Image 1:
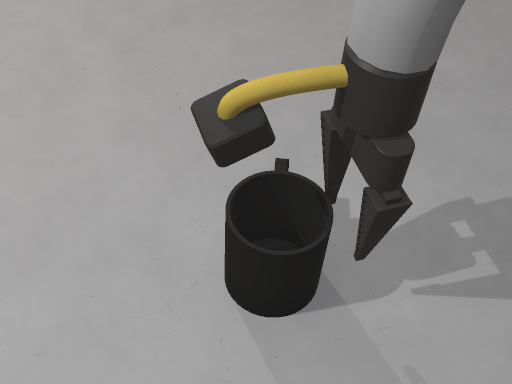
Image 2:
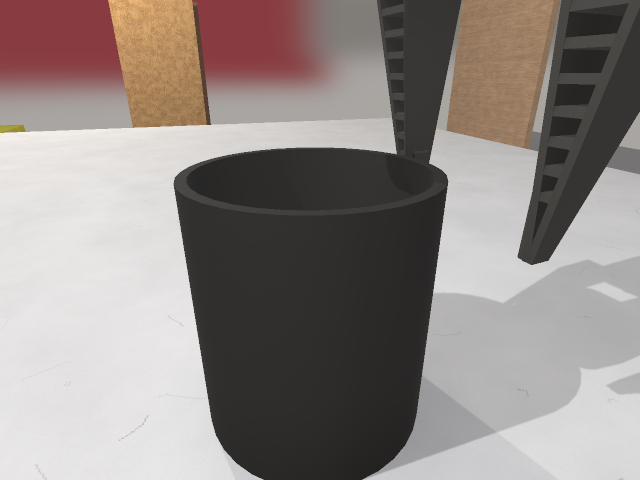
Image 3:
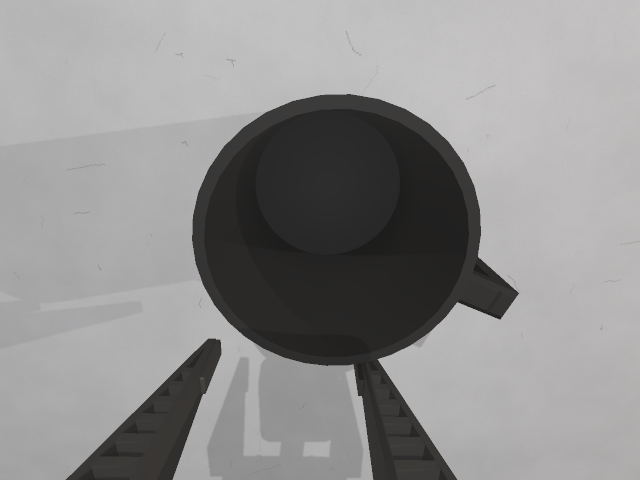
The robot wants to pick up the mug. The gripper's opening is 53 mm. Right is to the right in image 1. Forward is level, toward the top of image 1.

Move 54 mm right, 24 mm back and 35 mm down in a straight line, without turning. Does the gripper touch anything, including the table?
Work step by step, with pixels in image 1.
Path of the gripper's tip: [344, 229] to [404, 279]
Height above the table: 72 mm to 37 mm
Nothing is in the way.
Answer: No.
